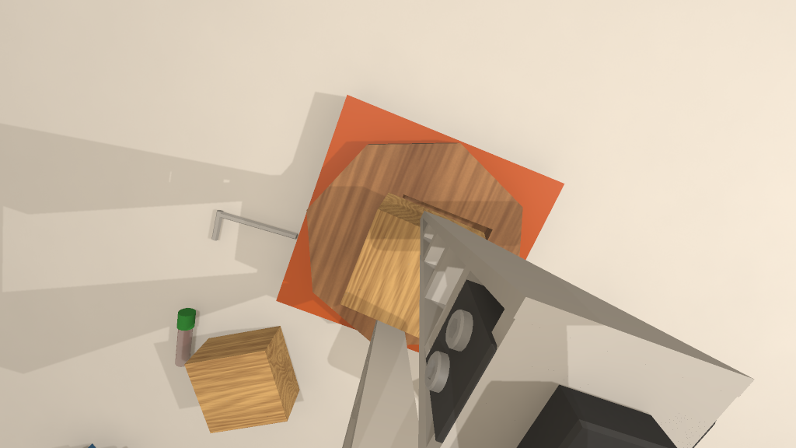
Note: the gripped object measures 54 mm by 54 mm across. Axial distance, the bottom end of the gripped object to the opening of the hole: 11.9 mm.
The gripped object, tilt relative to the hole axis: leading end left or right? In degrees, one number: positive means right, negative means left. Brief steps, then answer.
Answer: Leading end at (416, 255)
30 mm back along its center line: (410, 281)
If it were straight, that would be at (419, 277)
The difference has a component of 9.0 px left
At about 2.14 px/mm, that's 9.0 / 2.14 = 4.2 mm
Its back end leans asin(4.2 / 30) = 8° that way, so its leading end points right
Final answer: 8
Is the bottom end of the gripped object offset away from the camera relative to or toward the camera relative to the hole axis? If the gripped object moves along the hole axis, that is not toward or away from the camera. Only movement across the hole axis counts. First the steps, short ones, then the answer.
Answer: Leading end at (416, 255), hole at (429, 254)
Gap along the axis ≈ 11.9 mm
Pushed straight in, it lands at (415, 248)
Its miss has a component of 8.6 px toward the camera
Scale that way ≈ 1.64 px/mm
Offset = 8.6 / 1.64 = 5.2 mm
Final answer: Toward
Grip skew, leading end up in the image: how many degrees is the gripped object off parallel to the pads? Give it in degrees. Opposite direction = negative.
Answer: 3
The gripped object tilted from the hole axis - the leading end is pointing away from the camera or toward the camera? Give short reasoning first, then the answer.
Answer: Leading end at (416, 255)
30 mm back along its center line: (410, 281)
If it were straight, that would be at (419, 277)
The difference has a component of 3.6 px away from the camera
At about 2.0 px/mm, that's 3.6 / 2.0 = 1.8 mm
Its back end leans asin(1.8 / 30) = 3° that way, so its leading end points toward the camera
Final answer: Toward
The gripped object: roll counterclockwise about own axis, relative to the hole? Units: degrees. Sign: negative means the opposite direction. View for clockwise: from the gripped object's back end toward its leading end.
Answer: 0
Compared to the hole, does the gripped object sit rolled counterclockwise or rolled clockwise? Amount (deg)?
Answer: 0°
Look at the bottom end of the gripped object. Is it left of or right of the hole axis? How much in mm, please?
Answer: Left, 7.5 mm
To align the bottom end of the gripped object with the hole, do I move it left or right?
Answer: Right
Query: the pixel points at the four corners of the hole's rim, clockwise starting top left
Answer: (403, 194), (492, 229), (454, 310), (369, 278)
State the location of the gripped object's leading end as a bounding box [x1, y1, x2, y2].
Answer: [355, 192, 484, 313]
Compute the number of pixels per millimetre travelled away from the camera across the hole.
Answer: 1.6
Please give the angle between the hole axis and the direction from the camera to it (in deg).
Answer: 20°
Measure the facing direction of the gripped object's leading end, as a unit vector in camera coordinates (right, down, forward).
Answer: [0.15, -0.31, 0.94]
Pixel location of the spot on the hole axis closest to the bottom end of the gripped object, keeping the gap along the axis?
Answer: (431, 262)
